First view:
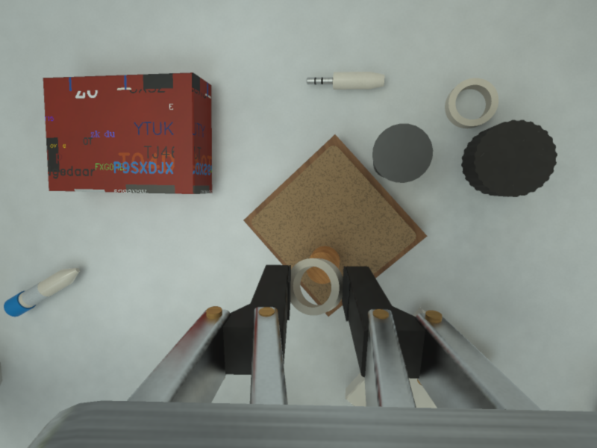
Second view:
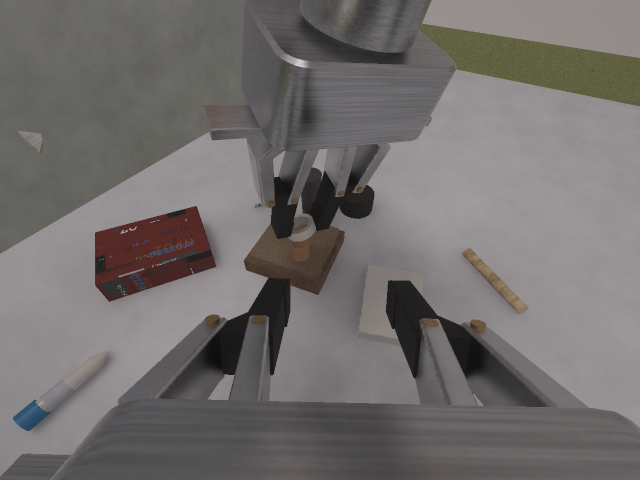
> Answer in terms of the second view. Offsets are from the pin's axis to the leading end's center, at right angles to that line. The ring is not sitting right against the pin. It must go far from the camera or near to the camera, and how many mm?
Far from the camera, by 4 mm.
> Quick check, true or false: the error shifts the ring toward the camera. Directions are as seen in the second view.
True
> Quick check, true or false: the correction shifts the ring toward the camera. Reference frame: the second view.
False
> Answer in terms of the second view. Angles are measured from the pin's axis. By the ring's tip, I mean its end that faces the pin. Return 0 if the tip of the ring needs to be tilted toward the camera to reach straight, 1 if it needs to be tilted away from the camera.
1
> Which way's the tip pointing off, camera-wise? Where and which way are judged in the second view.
Toward the camera.
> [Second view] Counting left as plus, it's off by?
-1 mm
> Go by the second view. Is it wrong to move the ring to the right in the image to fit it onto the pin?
Yes
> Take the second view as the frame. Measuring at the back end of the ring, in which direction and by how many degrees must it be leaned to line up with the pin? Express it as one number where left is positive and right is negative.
-16°
